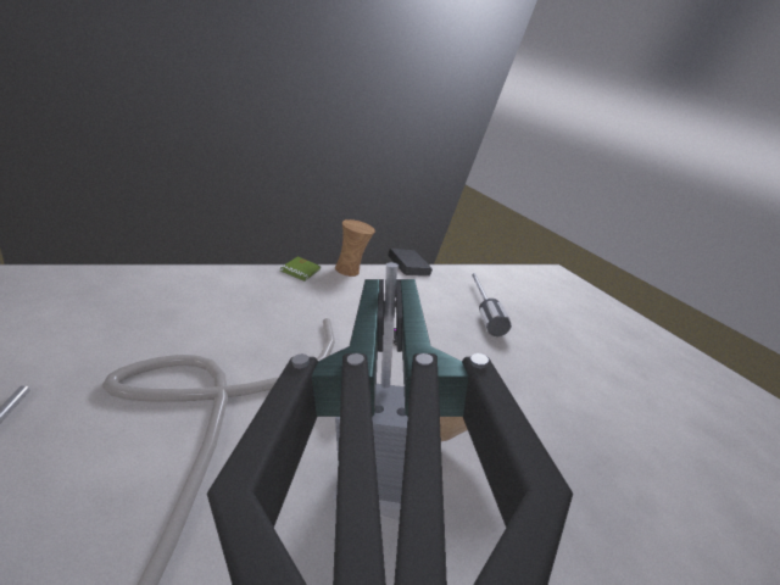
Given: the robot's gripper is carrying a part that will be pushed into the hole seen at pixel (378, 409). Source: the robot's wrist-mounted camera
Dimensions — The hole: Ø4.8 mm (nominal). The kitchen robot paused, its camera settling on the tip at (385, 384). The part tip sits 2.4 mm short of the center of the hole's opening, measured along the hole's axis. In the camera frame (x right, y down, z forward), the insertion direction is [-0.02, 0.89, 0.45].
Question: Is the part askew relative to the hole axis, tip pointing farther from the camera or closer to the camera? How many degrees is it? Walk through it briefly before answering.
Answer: If it were straight, the part would be seen about 49° from end-on
It's seen about 50° from end-on
Its back end leans 50 - 49 = 1° farther from the camera, so its tip points closer to the camera
Final answer: 1 deg closer
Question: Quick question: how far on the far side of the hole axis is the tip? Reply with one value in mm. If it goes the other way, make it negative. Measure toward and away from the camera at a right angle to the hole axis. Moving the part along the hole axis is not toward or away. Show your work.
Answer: Tip at (385, 384), hole at (378, 409)
Gap along the axis ≈ 2.4 mm
Pushed straight in, it lands at (385, 388)
Its miss has a component of 20.1 px farther from the camera
Scale that way ≈ 1.59 px/mm
Offset = 20.1 / 1.59 = 12.6 mm
Final answer: +12.6
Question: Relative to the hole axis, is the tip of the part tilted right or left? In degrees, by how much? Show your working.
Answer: Tip at (385, 384)
50 mm back along its center line: (390, 287)
If it were straight, that would be at (387, 288)
The difference has a component of 3.2 px right
At about 2.49 px/mm, that's 3.2 / 2.49 = 1.3 mm
Its back end leans asin(1.3 / 50) = 1° that way, so its tip points left
Final answer: 1 deg left
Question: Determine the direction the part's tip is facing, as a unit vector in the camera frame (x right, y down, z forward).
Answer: [-0.05, 0.90, 0.44]
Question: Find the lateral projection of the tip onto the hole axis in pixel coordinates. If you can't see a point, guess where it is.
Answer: (378, 404)
